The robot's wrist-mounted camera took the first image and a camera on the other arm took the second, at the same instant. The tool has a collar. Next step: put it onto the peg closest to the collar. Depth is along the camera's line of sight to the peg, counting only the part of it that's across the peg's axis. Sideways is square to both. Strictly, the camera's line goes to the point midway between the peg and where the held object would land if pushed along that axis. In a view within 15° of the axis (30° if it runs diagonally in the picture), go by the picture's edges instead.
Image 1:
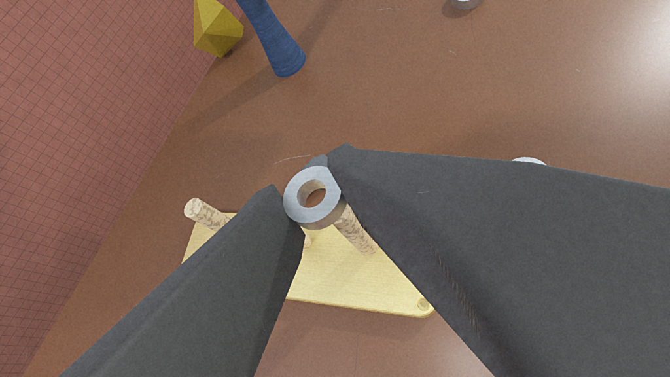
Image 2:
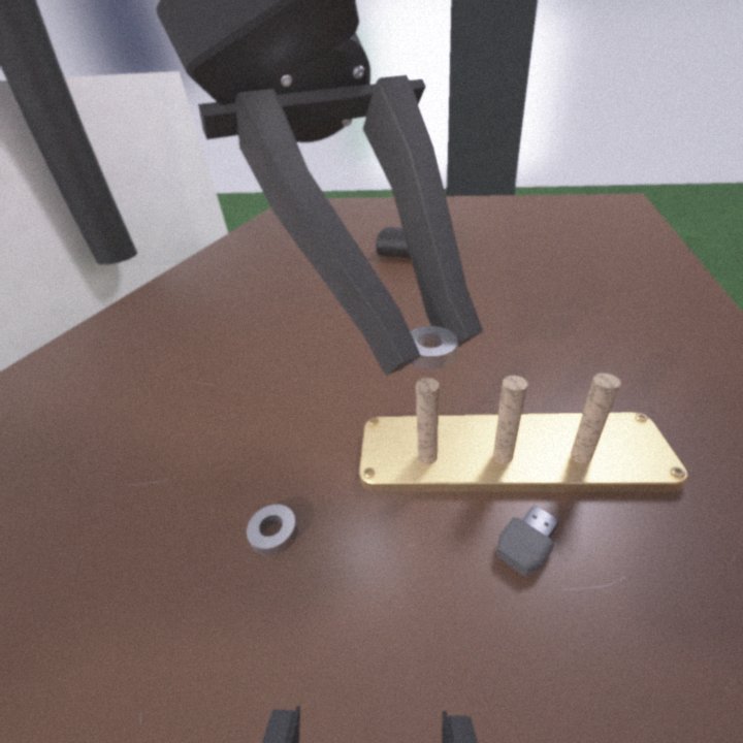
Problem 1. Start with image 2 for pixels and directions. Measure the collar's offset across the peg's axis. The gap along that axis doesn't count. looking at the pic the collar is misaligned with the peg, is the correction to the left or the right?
to the left
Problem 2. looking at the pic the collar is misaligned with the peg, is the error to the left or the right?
to the right
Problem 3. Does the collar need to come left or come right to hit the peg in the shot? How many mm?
Left, 1.3 mm
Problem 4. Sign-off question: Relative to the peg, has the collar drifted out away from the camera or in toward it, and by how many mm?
Out away from the camera, 2.6 mm
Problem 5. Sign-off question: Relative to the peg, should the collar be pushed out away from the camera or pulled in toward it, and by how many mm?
In toward the camera, 2.6 mm
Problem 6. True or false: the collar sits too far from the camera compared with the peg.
True
